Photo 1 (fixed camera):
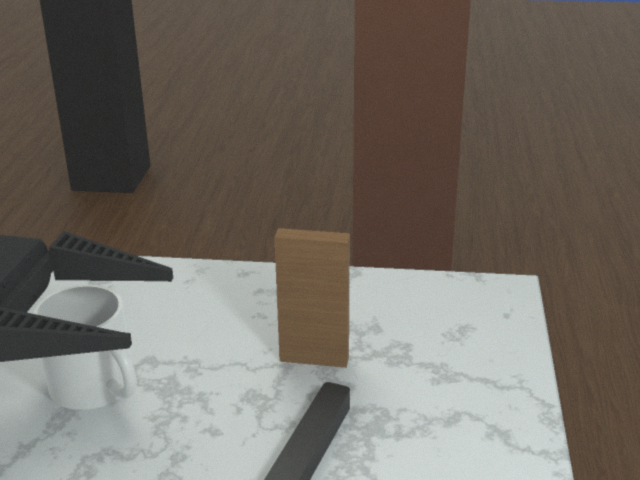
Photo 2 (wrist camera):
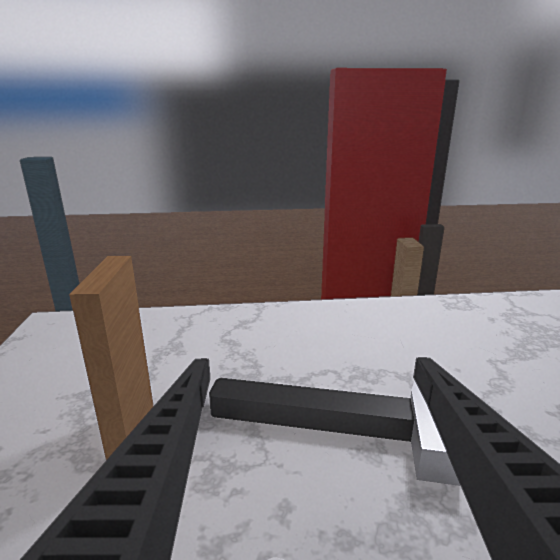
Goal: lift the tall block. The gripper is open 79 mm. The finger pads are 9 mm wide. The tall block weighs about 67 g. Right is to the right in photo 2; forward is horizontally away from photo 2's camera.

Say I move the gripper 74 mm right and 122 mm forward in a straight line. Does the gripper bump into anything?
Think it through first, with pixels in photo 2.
Path of the gripper's tip: [312, 367] to [412, 258]
Height above the table: 122 mm to 122 mm
Nothing is in the way.
Answer: No
